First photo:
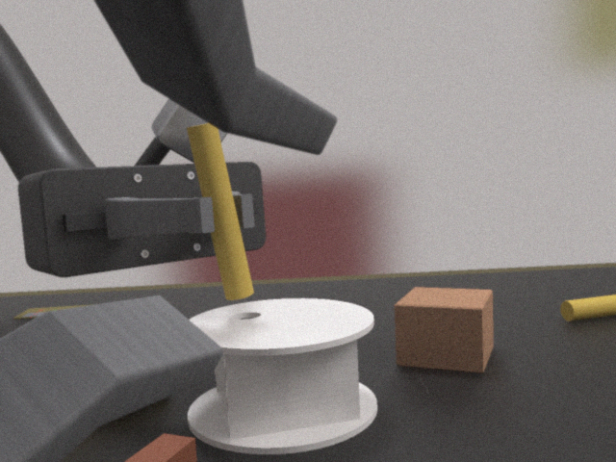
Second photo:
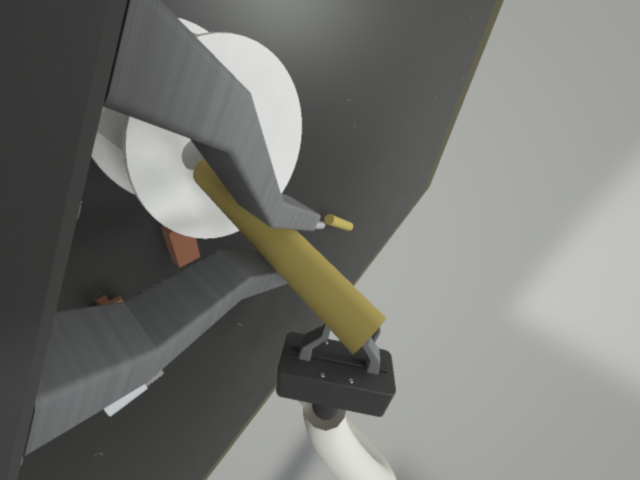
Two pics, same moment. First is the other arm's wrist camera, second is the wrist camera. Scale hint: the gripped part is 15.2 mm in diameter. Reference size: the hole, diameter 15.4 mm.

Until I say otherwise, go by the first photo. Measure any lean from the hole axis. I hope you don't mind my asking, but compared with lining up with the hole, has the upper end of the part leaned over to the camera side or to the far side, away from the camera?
Camera side
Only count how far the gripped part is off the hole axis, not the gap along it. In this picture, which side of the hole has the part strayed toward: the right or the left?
It has strayed toward the left.
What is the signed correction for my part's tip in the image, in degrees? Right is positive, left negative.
-9°
